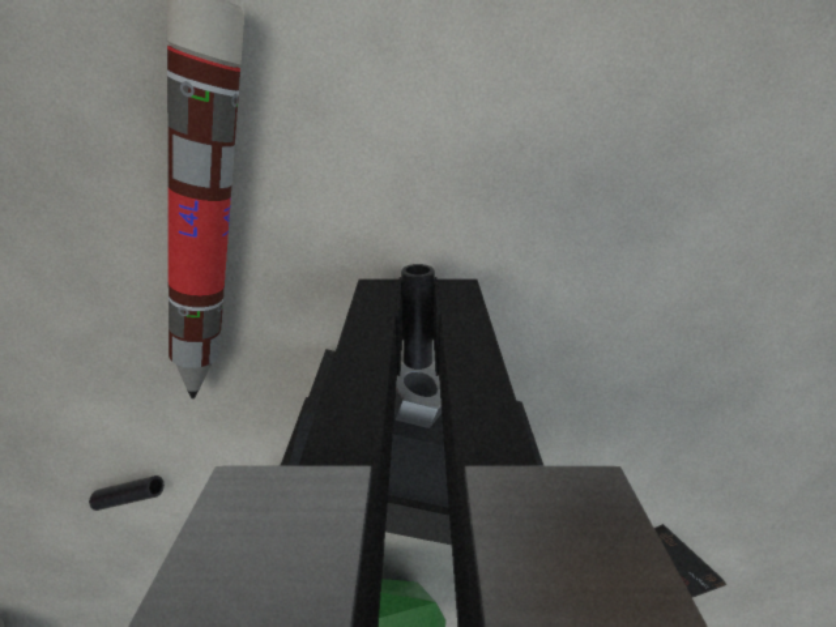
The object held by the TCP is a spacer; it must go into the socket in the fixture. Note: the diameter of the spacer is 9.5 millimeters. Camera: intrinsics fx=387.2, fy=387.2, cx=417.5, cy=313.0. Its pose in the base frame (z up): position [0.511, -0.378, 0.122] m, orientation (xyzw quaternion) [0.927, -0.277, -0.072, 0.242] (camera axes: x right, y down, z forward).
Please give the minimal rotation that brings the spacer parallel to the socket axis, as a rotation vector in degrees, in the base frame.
[0, 0, -19]
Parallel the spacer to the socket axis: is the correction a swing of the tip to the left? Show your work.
Tip at x=417, y=360
30 mm back along its center line: x=417, y=274
If it were straight, that would be at x=451, y=279
The difference has a component of 32.6 px to the left
At about 3.51 px/mm, that's 32.6 / 3.51 = 9.3 mm
Its rear end leans asin(9.3 / 30) = 18° that way, so its tip points to the right
Final answer: yes
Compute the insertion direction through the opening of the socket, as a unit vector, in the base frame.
[-0.79, -0.62, 0.00]
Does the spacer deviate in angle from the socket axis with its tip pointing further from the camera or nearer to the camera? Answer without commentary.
further
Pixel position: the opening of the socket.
x=420, y=383
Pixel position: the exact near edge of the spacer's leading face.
x=414, y=369
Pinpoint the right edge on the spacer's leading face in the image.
x=432, y=362
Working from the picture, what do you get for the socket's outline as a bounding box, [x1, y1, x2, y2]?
[403, 371, 437, 396]
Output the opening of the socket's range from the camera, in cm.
13.2 cm
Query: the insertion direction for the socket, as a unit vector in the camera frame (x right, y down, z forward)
[-0.32, 0.83, 0.46]
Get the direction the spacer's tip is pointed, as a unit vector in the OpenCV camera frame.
[0.00, 0.87, 0.49]
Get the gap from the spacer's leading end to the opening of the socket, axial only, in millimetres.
8.9 mm
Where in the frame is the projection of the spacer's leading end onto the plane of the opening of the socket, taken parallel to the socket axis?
x=409, y=381
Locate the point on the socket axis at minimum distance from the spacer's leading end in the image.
x=429, y=363
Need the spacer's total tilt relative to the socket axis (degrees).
19 deg
